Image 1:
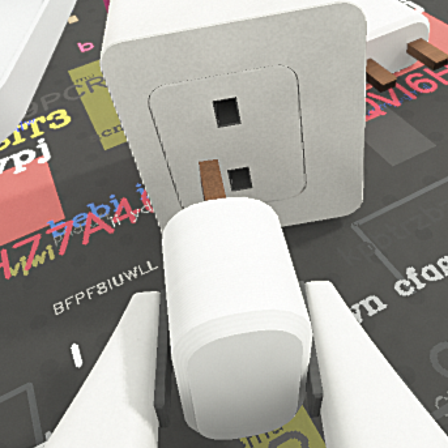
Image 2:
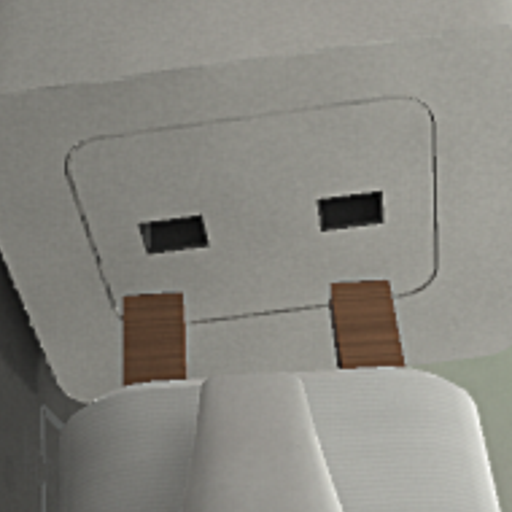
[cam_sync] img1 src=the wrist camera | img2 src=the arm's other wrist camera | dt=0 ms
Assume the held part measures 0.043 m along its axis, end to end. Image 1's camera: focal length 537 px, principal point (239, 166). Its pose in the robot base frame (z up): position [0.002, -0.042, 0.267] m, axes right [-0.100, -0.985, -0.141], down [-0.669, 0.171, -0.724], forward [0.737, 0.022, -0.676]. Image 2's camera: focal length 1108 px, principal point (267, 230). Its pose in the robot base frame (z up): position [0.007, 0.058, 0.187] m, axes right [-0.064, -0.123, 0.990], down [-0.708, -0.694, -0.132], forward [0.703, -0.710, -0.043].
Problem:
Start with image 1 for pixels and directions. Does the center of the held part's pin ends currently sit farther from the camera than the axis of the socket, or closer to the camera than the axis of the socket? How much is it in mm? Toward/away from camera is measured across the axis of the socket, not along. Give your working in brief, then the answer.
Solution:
Image 1: tip at (211, 206), socket at (233, 147)
Image 2: tip at (256, 295), socket at (262, 223)
Let g be the gap along the axis, d the offset away from image 1's camera, and s the offset to the right in image 1
s ≈ -6.7 mm
In image 1 it looks 12.3 mm out along the axis: 0.65 g + 0.76 d + 0.03 s = 12.3
In image 2 it looks -1.3 mm across the axis (right is positive): -1.0 d - 0.01 s = -1.3
Solving: g = 17.6 mm, d = 1.4 mm
Final answer: 1.4 mm farther
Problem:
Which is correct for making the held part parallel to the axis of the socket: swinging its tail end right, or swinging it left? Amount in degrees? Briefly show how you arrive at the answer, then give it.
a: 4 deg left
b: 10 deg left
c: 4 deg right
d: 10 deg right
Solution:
Tip at (211, 206)
30 mm back along its center line: (233, 321)
If it were straight, that would be at (222, 324)
The difference has a component of 11.9 px right
At about 5.46 px/mm, that's 11.9 / 5.46 = 2.2 mm
Its tail end leans asin(2.2 / 30) = 4° that way, so its tip points left
Final answer: a
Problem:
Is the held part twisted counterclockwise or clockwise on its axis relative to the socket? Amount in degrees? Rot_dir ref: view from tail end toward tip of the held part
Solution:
7 deg clockwise
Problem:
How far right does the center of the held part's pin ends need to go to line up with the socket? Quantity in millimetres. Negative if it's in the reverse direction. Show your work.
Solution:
Tip at (211, 206), socket at (233, 147)
Gap along the axis ≈ 17.7 mm
Pushed straight in, it lands at (207, 155)
Its miss has a component of 27.0 px left
Scale that way ≈ 4.03 px/mm
Offset = 27.0 / 4.03 = 6.7 mm
Final answer: 6.7
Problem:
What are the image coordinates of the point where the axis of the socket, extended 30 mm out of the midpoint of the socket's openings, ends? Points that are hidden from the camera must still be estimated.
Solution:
(247, 241)
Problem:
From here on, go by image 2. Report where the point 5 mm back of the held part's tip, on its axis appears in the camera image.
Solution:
(260, 333)
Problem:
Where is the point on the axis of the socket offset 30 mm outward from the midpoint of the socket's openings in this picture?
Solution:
(279, 425)
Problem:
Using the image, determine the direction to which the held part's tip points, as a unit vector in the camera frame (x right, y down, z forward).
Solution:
[-0.08, -0.76, 0.65]
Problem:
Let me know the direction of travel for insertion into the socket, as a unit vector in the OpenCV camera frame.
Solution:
[-0.06, -0.71, 0.70]
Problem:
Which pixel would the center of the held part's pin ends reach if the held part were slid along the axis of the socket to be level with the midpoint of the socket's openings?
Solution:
(248, 184)
